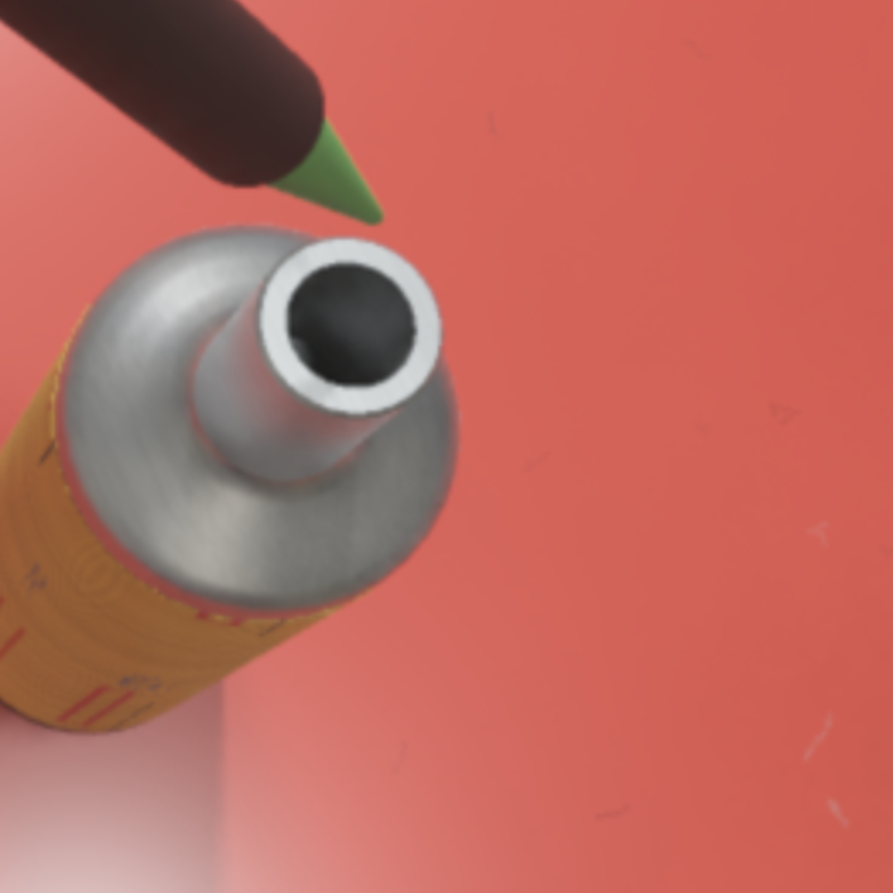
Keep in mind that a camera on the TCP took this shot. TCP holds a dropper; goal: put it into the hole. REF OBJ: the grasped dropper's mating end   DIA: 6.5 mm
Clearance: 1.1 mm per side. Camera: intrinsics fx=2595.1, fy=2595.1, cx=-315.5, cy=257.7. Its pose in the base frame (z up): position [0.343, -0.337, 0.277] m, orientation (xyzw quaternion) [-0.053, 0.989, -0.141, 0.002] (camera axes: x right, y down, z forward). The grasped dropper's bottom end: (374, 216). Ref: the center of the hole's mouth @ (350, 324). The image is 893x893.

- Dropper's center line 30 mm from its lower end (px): (188, 63)
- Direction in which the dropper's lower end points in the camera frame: [0.54, 0.26, 0.80]
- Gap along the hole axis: 11.0 mm
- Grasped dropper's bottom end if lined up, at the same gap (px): (396, 279)
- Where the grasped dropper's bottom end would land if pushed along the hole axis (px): (329, 265)

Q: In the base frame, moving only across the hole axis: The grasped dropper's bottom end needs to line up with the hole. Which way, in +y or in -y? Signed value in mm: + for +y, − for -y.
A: 3.9

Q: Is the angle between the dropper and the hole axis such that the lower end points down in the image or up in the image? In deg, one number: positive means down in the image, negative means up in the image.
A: 1

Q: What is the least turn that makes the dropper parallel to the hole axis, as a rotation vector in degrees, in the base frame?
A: [2, -33, 0]

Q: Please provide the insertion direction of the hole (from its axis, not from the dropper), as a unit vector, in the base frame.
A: [0.00, 0.00, -1.00]

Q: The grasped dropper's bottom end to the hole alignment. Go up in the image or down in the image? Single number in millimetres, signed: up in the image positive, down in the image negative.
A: -4.1

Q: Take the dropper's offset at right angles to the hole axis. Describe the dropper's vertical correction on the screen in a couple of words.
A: Move it down

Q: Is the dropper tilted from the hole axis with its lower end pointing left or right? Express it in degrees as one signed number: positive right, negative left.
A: 33

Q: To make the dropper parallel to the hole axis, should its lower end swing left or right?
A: Left

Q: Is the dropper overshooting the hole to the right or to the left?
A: left

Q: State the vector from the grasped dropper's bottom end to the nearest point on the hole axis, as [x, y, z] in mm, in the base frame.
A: [-1.5, 3.9, 0.0]
